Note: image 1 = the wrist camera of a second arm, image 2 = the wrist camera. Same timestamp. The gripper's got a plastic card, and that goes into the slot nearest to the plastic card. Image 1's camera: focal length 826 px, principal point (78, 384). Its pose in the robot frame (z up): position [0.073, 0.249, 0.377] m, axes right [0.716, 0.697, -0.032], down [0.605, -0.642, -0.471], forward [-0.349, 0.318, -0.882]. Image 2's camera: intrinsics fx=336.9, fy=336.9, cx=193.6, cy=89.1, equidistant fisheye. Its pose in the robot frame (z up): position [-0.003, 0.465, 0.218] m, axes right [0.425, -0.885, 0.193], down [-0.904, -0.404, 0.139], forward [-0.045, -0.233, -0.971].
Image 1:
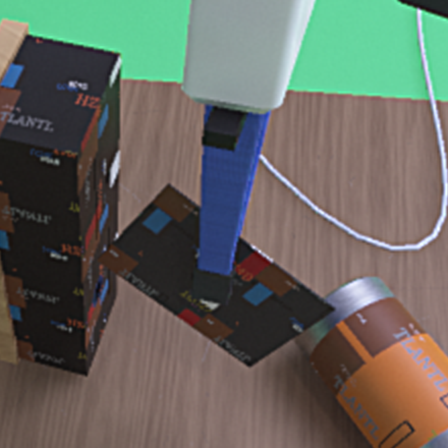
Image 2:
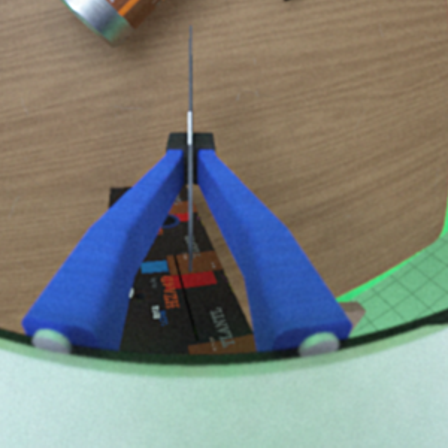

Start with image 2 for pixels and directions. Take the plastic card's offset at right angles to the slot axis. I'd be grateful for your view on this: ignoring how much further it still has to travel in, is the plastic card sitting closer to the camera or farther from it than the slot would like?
farther

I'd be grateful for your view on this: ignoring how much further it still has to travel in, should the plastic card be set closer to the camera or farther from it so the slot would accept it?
closer

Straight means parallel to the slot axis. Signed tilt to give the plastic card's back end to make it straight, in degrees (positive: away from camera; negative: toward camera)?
-29°

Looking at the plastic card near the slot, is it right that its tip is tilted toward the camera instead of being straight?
Yes

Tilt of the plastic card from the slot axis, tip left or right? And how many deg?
Left, 1°

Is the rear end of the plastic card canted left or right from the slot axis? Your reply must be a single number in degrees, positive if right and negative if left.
1

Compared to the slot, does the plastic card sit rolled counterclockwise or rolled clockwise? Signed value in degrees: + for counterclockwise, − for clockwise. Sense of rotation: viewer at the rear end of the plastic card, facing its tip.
-11

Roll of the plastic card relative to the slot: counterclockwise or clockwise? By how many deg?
Clockwise, 11°

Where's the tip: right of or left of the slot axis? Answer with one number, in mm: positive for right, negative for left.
3.0

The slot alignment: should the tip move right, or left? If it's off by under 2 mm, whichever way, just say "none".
Left
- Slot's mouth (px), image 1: (96, 206)
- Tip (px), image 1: (130, 223)
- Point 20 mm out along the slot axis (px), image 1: (143, 217)
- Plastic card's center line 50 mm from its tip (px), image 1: (225, 292)
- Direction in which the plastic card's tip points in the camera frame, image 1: [-0.81, -0.54, -0.22]
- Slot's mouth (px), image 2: (184, 292)
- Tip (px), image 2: (191, 260)
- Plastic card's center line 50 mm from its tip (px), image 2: (191, 136)
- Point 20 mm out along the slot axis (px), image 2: (183, 254)
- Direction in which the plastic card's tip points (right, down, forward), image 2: [0.00, 0.93, -0.36]
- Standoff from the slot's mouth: 15.6 mm
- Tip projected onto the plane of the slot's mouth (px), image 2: (191, 288)
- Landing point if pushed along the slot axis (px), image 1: (93, 215)
